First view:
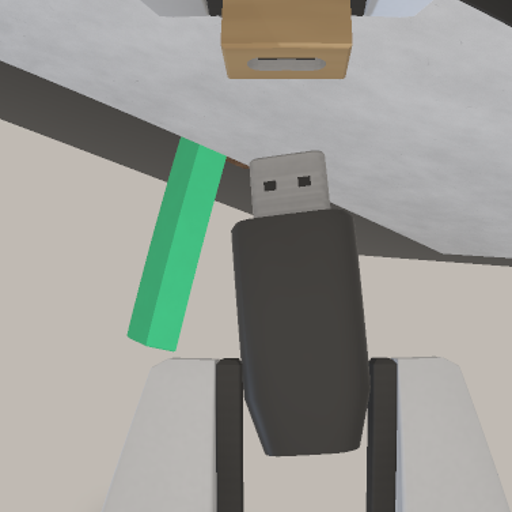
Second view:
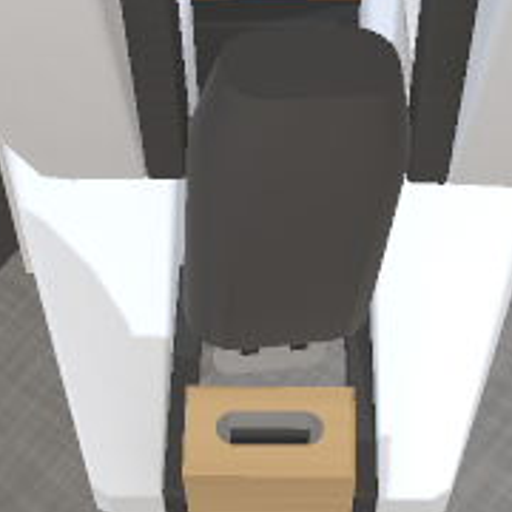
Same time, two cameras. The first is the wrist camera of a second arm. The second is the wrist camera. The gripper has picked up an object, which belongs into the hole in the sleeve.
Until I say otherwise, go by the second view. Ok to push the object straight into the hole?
No. Tilt the object's back end 4.9 degrees left, pivoting on its tip. Roll it 10.4 degrees clockwise, as seen from its back end. Then guide it straight in.

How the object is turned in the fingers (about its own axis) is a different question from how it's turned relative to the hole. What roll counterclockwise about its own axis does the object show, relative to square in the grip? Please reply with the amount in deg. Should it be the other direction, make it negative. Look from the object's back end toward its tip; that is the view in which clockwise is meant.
11.1
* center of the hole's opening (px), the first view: [286, 64]
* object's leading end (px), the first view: [286, 157]
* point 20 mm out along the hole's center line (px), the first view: [286, 236]
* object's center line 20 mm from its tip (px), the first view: [303, 344]
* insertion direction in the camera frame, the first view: [0.00, -0.98, 0.18]
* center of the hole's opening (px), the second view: [269, 428]
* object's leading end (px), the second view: [268, 357]
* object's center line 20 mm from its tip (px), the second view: [293, 188]
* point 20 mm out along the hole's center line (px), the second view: [267, 291]
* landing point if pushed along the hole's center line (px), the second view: [269, 428]
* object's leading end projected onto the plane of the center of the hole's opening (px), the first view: [286, 64]
